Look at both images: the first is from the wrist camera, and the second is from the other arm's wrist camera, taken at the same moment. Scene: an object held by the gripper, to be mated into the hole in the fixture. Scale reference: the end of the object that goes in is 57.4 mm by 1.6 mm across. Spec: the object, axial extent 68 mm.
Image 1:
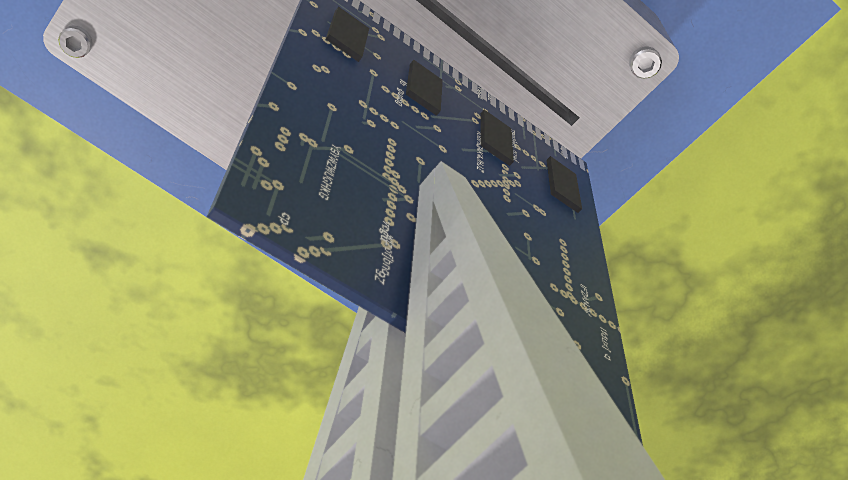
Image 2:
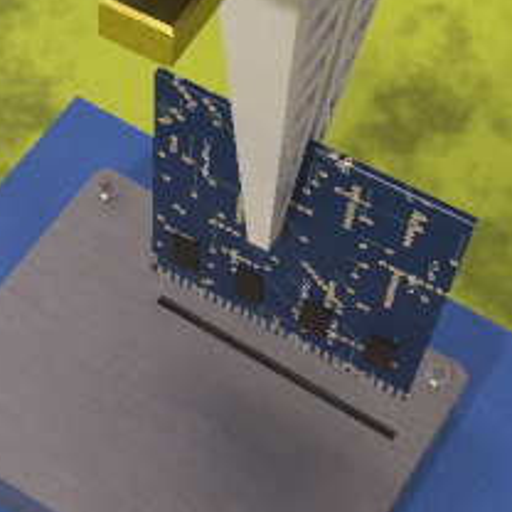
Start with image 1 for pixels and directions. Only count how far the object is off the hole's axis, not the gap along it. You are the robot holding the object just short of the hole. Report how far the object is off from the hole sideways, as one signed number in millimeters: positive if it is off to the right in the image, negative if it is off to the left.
-1.4 mm

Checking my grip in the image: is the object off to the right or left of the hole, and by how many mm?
Left, 1.4 mm

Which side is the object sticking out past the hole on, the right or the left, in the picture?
left

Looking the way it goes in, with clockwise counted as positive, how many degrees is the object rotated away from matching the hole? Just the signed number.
-2.8

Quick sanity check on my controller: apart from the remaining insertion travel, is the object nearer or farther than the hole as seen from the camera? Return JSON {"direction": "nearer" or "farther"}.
{"direction": "farther"}

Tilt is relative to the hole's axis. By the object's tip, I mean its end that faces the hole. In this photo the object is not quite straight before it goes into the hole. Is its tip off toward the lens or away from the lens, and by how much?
Toward the lens, 2.0°

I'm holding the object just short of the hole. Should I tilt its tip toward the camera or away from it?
Away from the camera.

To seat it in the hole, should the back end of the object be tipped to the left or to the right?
right
